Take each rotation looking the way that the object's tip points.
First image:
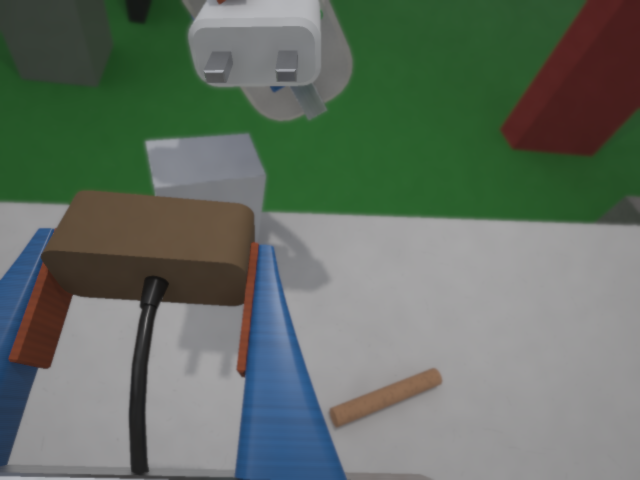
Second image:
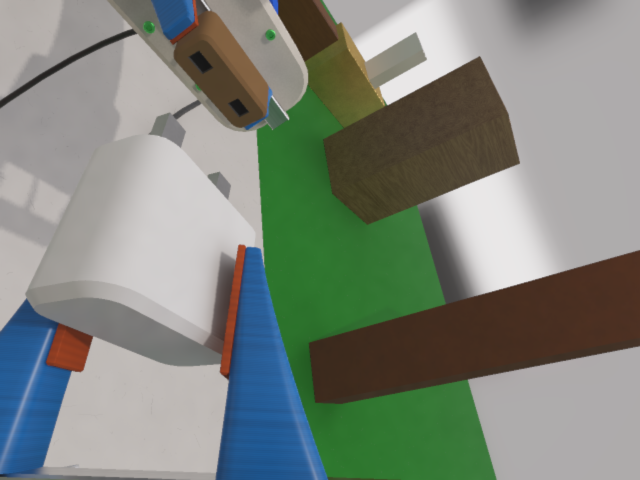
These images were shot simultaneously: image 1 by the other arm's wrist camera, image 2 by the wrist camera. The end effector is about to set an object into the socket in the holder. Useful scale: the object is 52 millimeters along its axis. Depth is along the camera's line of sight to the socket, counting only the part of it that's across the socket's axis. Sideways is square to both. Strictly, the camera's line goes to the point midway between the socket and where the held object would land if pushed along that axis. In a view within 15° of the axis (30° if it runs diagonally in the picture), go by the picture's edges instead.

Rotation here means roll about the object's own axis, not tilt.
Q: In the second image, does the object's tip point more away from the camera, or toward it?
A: Away
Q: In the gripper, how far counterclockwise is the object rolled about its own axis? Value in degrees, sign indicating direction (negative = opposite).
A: 26.0
